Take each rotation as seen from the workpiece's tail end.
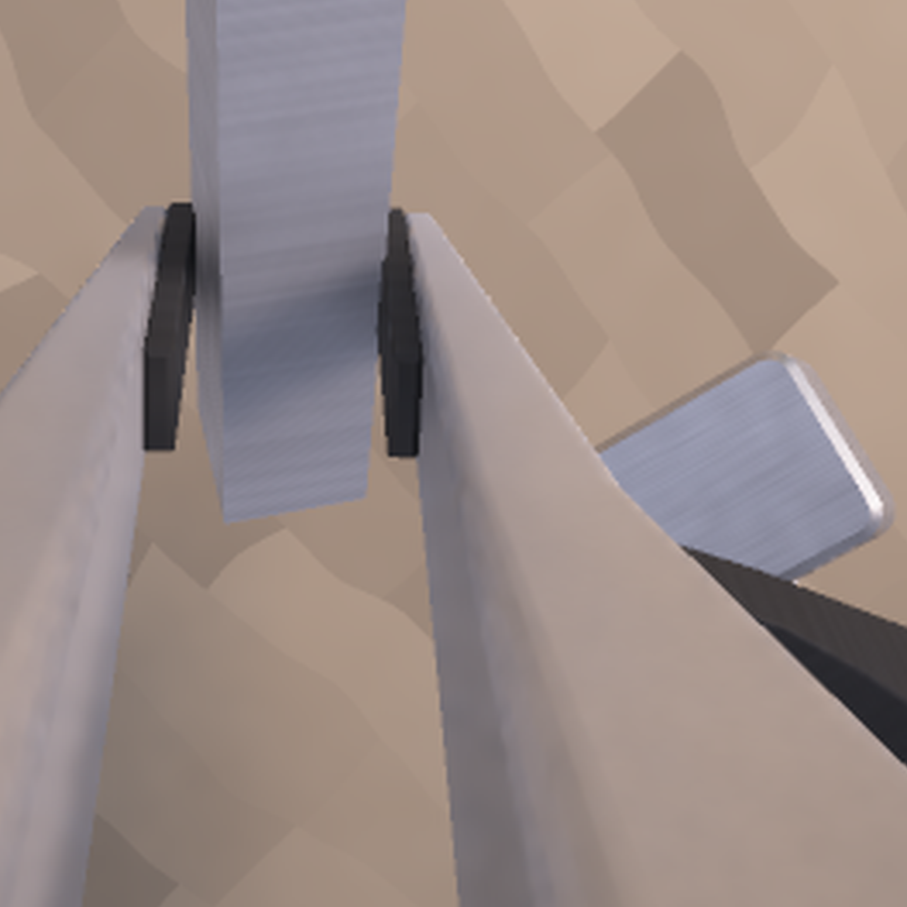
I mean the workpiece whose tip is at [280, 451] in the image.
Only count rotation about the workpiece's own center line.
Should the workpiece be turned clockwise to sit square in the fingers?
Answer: Yes
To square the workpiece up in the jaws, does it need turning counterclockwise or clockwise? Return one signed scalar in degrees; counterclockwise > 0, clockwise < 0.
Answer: -13
